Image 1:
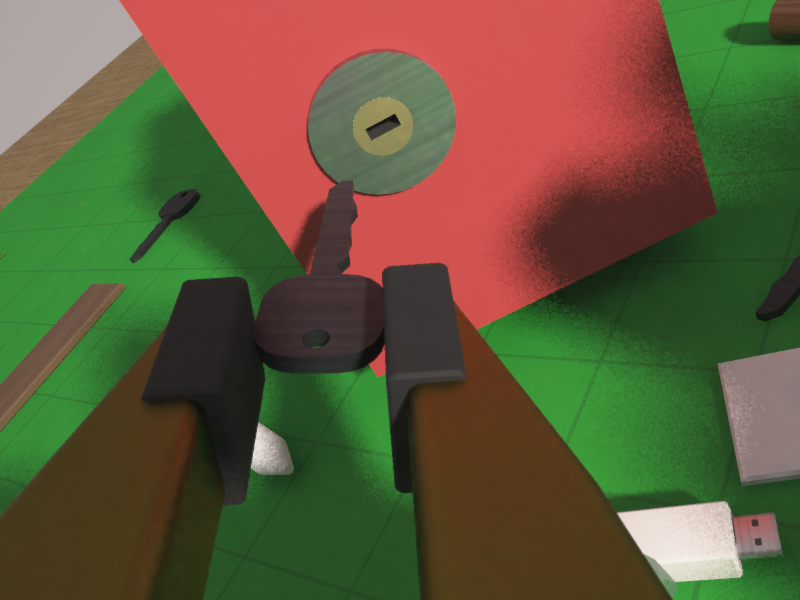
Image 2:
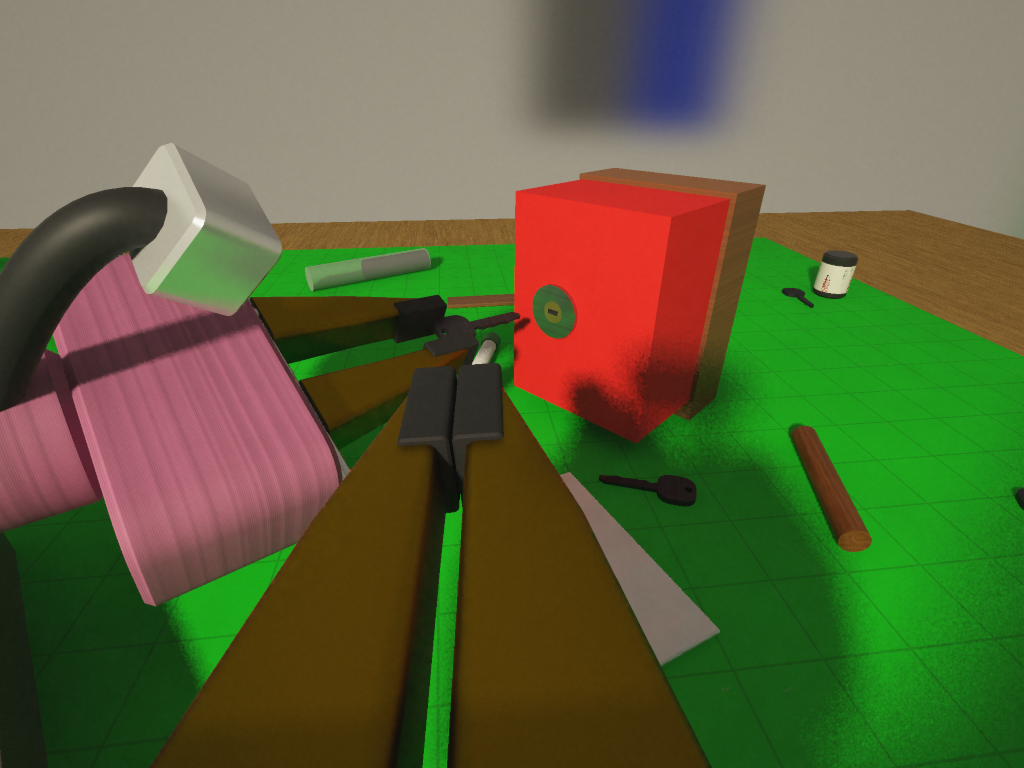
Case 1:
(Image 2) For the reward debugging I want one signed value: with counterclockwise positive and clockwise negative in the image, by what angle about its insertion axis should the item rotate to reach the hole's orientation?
23°
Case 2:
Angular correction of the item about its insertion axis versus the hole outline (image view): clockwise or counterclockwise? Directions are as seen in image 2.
counterclockwise
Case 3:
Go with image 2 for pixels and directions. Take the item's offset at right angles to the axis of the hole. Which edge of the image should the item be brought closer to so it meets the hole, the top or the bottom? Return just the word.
bottom
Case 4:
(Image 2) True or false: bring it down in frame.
True
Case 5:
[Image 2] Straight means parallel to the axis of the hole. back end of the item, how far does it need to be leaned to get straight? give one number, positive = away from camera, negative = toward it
-10°
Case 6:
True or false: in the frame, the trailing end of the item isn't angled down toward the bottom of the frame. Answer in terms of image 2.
True
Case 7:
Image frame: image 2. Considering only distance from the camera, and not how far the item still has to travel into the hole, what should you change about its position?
Move it closer to the camera
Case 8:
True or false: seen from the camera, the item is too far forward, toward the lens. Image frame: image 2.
False
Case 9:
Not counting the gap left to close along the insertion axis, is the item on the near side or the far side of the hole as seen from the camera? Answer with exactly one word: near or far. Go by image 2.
far
